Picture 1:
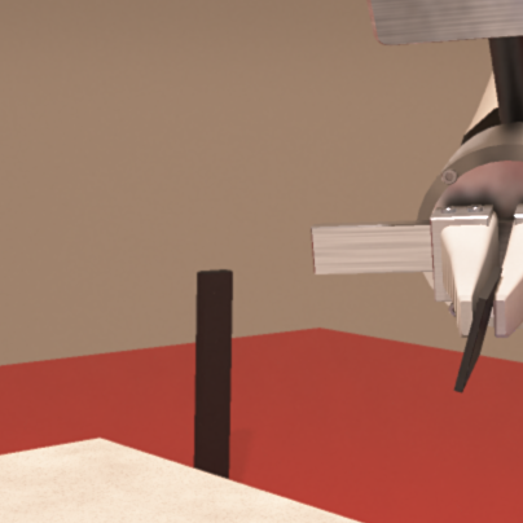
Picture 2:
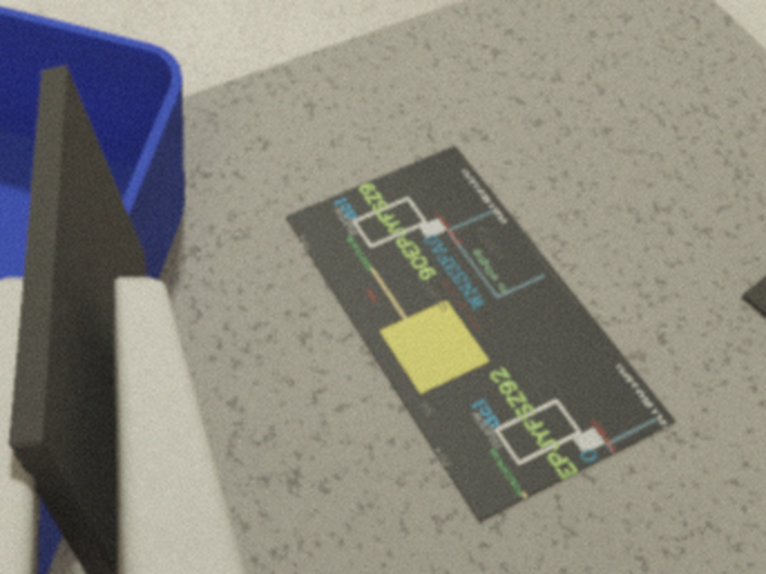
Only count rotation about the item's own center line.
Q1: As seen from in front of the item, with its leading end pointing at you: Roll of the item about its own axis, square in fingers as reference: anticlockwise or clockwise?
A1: Clockwise
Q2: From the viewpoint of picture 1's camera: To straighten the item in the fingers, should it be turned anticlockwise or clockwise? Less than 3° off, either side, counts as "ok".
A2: Anticlockwise
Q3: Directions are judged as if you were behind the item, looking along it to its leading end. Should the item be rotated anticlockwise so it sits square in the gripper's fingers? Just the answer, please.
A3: No
